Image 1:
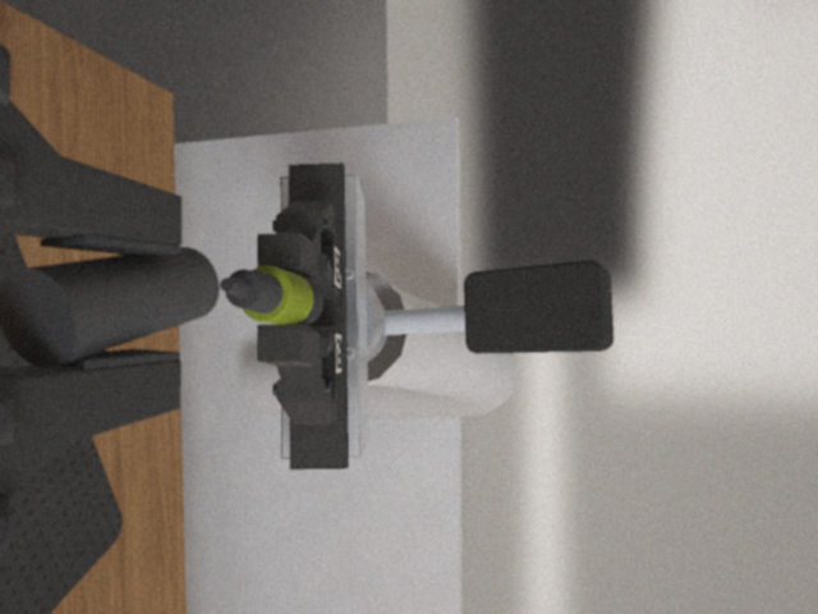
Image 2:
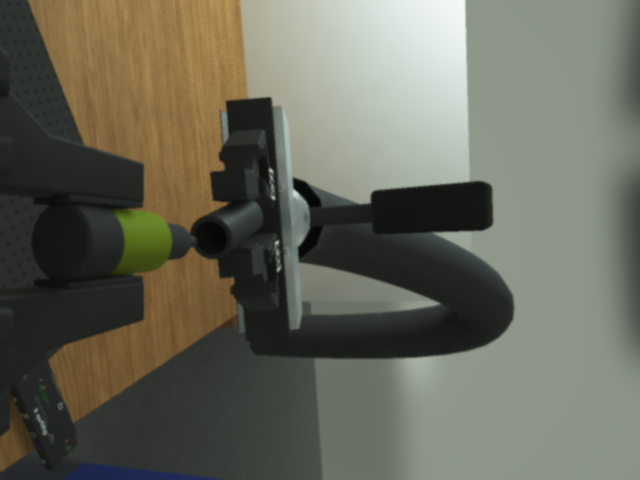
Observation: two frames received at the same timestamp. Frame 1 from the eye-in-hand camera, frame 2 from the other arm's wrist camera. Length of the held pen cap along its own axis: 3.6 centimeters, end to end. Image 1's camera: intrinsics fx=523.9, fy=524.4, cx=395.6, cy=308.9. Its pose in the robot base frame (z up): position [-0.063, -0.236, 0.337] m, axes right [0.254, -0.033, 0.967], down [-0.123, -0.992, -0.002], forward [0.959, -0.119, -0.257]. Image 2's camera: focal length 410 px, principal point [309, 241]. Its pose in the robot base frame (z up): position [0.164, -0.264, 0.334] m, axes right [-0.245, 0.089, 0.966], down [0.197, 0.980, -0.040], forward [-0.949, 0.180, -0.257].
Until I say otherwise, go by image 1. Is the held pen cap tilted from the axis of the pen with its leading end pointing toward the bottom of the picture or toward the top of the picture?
Up
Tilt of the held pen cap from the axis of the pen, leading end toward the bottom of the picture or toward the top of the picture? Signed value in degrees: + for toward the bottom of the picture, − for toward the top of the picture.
-17
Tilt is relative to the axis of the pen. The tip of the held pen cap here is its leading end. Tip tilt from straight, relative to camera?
3° toward the camera.
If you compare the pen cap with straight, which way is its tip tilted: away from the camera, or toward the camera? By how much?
Toward the camera, 3 degrees
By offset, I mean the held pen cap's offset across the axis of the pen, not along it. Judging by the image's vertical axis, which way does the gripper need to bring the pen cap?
Up
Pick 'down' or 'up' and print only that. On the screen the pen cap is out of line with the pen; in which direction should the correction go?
up
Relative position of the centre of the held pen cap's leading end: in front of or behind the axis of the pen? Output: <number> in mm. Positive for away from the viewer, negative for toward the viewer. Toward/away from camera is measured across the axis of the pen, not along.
1.1
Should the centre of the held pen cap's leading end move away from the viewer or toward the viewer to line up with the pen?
Toward
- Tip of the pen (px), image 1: [226, 284]
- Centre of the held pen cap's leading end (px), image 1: [189, 283]
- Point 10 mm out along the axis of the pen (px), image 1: [203, 279]
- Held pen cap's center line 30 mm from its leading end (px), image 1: [68, 311]
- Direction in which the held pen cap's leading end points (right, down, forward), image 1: [0.30, -0.20, 0.93]
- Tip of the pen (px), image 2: [192, 241]
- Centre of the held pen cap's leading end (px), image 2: [210, 238]
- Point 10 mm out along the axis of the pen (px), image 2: [209, 241]
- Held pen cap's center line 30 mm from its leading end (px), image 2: [240, 219]
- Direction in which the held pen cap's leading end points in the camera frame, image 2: [-0.19, 0.27, -0.94]
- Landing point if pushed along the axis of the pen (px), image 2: [188, 237]
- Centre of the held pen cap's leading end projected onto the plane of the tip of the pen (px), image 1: [220, 290]
